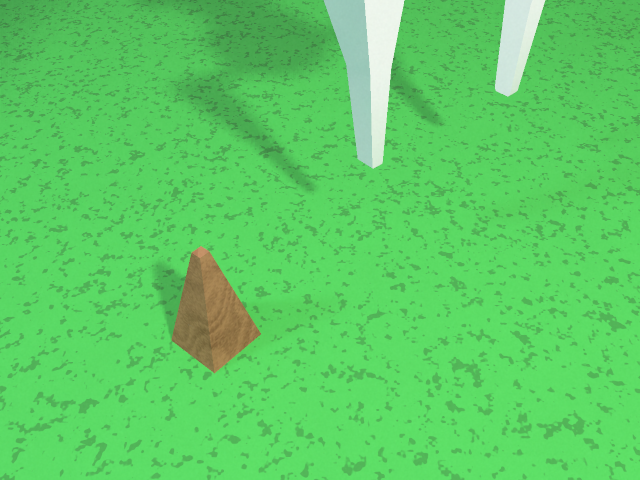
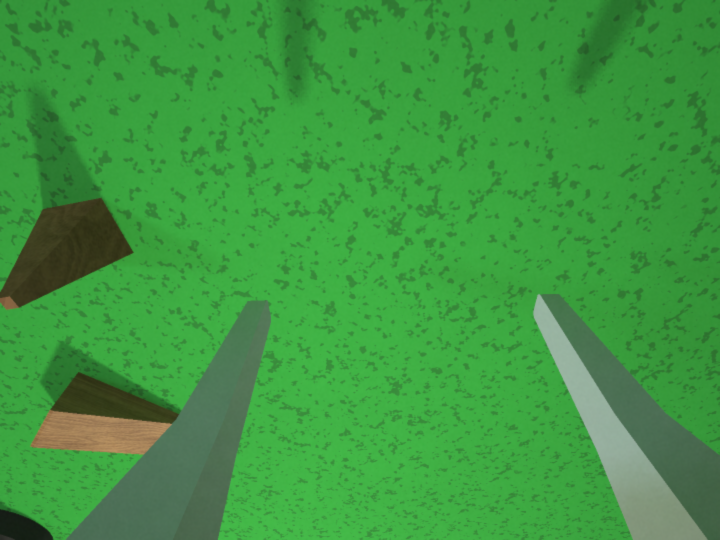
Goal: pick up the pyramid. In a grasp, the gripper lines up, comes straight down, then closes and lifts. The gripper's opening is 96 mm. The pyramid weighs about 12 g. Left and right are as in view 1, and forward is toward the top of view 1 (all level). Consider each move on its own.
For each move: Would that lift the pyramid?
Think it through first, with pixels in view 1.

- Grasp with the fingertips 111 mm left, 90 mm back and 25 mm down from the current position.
Open fingertips: (118, 341) and (299, 239)
Their height above the table: 33 mm
Way in: clear.
The fingers overlap it by 22 mm from their tips.
Width at the pads: 16 mm
Once gripped, the pads press on it about 15° from head-on.
Weight: about 12 g
Center of mass: (212, 313), 1 mm horizontally from the middle of where it's gripped
The pads can hold that.
Answer: Yes.

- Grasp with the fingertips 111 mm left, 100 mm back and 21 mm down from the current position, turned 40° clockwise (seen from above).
Open fingertips: (98, 298) and (321, 295)
Their height above the table: 37 mm
Way in: clear.
The fingers overlap it by 18 mm from their tips.
They meet a corner or a slope.
That's too steep for friction to hold.
Answer: No.
